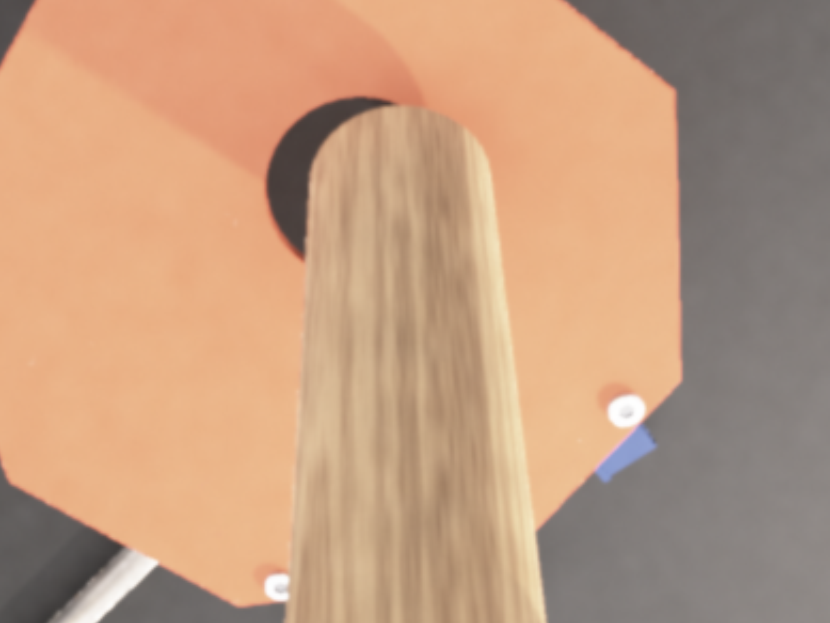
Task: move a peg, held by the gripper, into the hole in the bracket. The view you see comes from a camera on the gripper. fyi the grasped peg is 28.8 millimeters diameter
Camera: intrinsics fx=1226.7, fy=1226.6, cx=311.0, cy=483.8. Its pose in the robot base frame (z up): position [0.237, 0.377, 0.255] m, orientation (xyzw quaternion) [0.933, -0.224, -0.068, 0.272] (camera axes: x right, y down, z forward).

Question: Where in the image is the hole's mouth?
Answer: [358, 191]
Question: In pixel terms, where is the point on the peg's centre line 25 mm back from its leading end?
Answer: [402, 275]
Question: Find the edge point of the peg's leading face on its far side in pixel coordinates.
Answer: [407, 243]
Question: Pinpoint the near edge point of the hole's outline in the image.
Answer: [346, 97]
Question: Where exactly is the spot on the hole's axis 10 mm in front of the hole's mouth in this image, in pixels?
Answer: [360, 212]
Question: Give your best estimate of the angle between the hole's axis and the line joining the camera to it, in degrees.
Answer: 19 degrees
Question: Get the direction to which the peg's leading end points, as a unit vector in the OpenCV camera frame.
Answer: [0.03, -0.73, 0.68]
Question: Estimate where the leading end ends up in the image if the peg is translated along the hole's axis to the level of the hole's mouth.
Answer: [397, 170]
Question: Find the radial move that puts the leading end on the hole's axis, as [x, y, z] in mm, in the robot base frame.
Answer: [-7.3, -0.2, 0.0]
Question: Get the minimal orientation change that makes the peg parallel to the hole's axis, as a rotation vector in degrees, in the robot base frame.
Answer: [-12, 8, 0]
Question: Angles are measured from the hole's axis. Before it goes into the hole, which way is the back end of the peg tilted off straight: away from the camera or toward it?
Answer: The back end is tilted 14° away from the camera.
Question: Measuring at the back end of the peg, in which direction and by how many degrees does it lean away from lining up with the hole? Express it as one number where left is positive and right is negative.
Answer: +4°
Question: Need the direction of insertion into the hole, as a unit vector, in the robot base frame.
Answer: [0.00, 0.00, -1.00]
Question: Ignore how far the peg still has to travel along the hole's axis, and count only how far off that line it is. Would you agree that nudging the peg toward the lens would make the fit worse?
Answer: Yes
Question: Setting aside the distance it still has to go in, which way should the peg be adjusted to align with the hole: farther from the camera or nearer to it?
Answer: Farther
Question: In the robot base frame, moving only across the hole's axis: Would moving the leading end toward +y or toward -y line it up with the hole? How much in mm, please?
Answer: -y, 0.2 mm
